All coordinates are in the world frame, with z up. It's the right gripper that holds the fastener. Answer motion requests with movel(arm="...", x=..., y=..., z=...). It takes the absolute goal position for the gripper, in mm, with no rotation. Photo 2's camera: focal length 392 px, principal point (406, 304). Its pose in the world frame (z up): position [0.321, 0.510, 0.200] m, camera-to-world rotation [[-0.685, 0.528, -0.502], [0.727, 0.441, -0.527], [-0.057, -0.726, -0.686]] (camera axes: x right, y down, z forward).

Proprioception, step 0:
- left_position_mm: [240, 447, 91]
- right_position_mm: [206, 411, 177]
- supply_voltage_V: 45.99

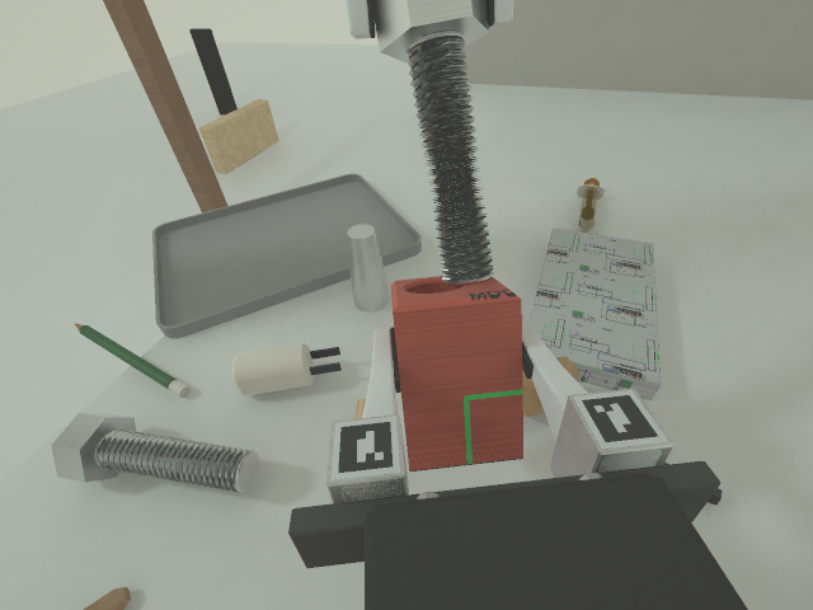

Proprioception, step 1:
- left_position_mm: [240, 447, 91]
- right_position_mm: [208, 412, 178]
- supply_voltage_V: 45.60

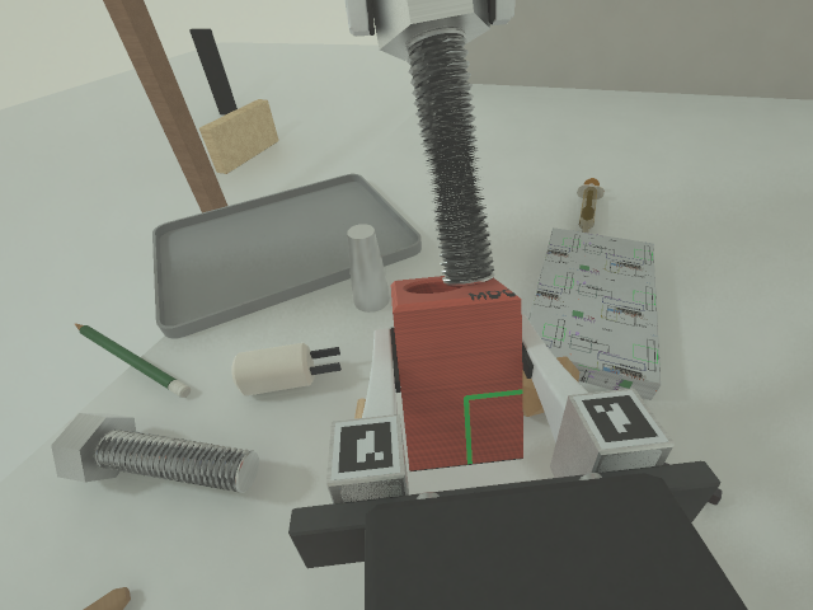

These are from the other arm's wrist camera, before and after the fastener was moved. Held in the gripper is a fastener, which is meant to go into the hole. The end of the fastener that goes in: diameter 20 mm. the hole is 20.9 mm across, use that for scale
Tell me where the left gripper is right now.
[240, 447, 91]
